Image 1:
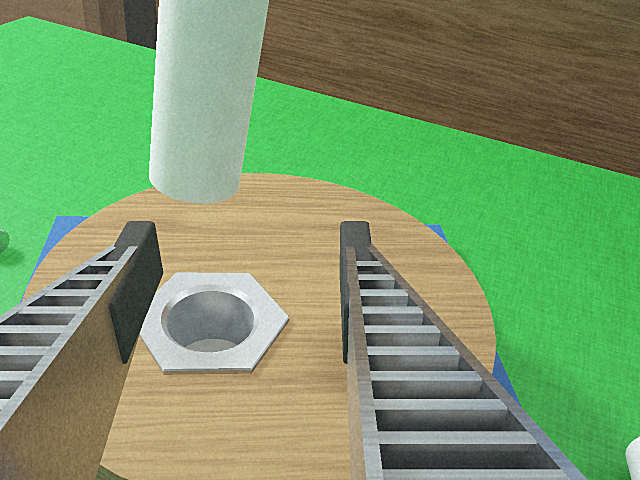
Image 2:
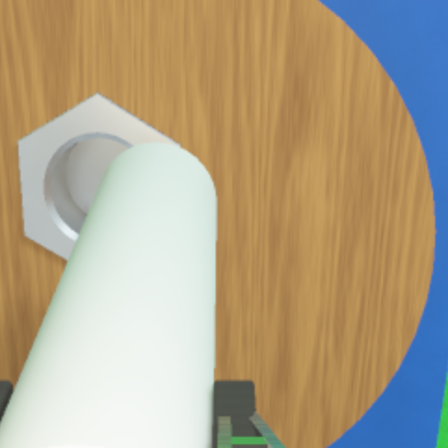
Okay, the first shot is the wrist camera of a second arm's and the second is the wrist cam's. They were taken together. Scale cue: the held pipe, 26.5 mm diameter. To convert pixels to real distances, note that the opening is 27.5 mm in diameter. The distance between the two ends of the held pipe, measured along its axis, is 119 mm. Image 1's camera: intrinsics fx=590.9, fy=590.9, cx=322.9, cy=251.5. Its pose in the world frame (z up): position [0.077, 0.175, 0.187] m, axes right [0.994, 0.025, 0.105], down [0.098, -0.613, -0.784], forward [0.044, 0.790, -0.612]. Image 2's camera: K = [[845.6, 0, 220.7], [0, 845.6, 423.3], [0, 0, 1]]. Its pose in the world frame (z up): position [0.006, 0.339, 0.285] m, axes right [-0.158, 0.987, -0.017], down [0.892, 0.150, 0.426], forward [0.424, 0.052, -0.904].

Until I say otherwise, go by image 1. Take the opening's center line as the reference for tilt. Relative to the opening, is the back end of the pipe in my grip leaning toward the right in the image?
Yes

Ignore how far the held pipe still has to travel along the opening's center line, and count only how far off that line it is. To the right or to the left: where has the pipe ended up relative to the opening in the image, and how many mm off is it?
To the left, 4 mm

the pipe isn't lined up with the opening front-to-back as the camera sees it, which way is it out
back, away from the camera
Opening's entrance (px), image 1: [210, 316]
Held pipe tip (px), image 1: [194, 178]
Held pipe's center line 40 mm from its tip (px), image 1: [209, 46]
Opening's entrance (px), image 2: [100, 192]
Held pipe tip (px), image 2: [157, 202]
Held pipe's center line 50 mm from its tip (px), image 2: [139, 291]
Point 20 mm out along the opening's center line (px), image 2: [88, 206]
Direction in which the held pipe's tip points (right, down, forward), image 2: [0.00, -0.53, 0.85]
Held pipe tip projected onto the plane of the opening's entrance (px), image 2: [170, 174]
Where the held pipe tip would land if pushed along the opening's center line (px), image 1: [198, 277]

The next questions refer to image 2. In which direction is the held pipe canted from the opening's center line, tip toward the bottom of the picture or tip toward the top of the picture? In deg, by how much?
Up, 7 deg

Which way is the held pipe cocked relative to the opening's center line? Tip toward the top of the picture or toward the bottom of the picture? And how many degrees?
Up, 7 deg
